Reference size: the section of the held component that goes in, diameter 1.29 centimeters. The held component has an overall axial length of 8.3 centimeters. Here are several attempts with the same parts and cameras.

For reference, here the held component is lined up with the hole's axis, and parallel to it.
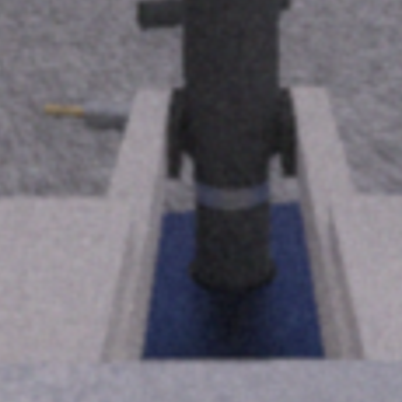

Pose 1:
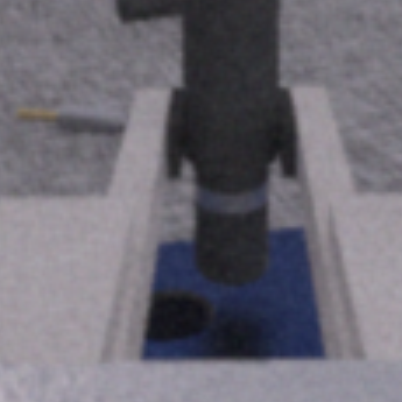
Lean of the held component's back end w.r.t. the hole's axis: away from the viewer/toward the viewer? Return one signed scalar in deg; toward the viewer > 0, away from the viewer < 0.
4
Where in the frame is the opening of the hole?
(168, 314)

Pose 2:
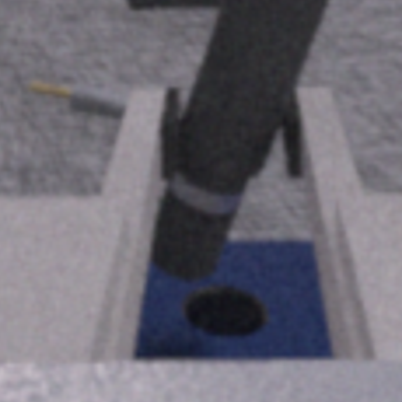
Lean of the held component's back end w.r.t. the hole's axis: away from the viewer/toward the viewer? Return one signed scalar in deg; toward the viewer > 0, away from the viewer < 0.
4
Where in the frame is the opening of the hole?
(225, 310)

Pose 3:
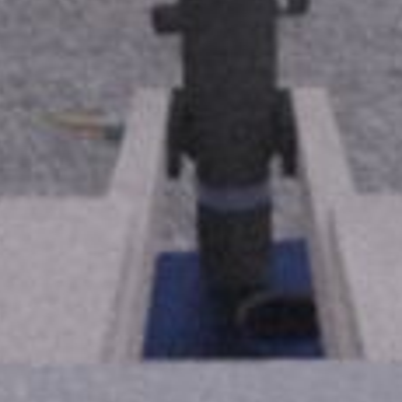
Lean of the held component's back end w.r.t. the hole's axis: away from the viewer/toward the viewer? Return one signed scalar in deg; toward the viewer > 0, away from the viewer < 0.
1
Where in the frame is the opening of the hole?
(287, 315)

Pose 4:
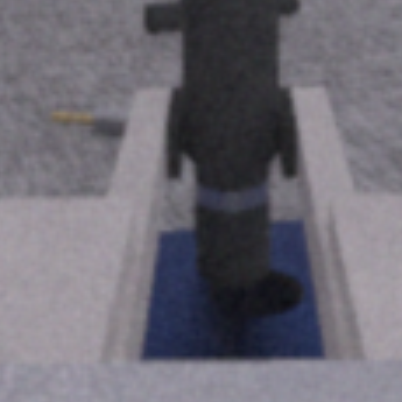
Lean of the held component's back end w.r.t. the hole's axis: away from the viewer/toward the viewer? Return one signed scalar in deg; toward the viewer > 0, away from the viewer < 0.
2
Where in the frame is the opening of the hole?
(256, 291)

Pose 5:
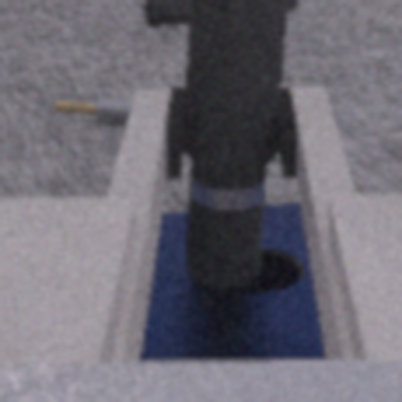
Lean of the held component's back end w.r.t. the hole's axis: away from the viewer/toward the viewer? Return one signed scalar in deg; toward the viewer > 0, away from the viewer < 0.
1
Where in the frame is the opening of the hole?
(259, 269)

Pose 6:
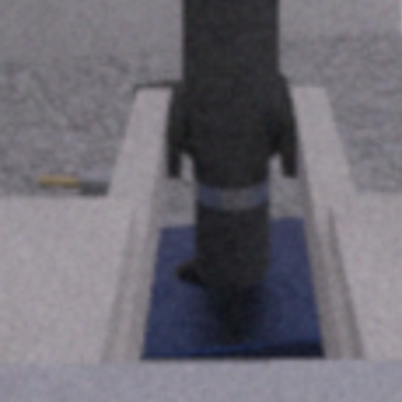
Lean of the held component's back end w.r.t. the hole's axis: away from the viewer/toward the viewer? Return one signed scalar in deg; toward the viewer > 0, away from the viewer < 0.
7
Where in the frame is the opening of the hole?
(217, 270)

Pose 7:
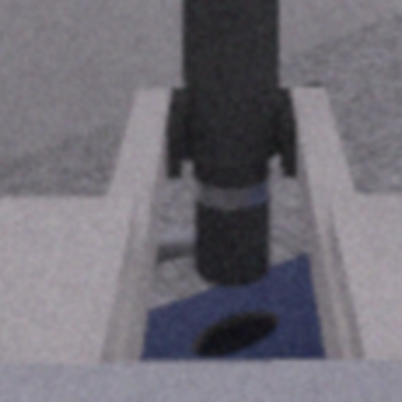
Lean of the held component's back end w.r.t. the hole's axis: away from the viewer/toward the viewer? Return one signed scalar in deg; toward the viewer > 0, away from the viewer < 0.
10
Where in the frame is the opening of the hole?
(235, 332)
